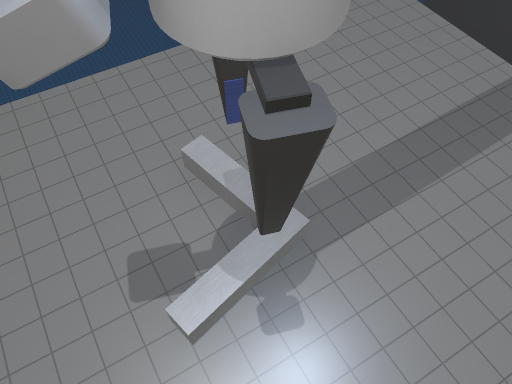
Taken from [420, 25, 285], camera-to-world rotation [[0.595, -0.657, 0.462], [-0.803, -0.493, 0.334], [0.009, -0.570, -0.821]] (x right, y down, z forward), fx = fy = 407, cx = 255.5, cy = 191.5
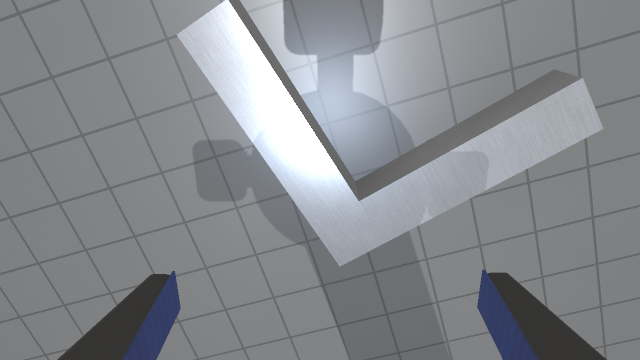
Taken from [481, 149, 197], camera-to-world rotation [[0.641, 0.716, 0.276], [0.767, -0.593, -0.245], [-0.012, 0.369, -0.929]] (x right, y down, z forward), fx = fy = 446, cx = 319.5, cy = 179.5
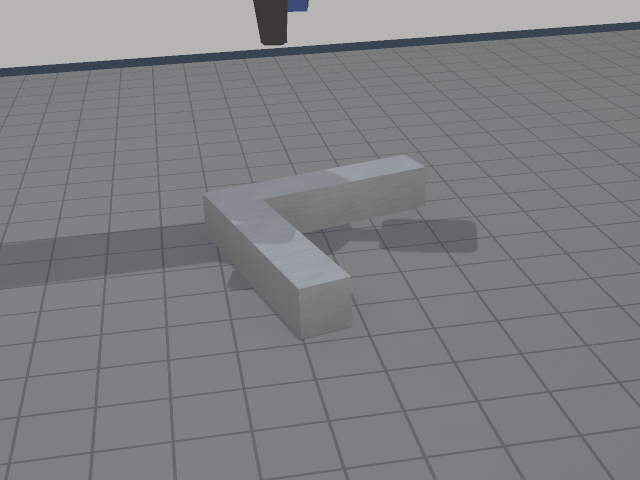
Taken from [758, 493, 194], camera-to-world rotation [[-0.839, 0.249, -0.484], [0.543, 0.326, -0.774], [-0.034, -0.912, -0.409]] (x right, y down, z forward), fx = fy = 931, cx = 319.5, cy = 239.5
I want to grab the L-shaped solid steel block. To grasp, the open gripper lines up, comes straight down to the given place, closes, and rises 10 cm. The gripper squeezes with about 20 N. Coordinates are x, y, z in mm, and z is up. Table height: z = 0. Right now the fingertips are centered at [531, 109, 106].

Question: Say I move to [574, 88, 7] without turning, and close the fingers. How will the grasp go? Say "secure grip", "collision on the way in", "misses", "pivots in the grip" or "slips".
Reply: slips

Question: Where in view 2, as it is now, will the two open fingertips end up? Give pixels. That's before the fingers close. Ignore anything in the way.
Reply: [274, 248] and [424, 247]
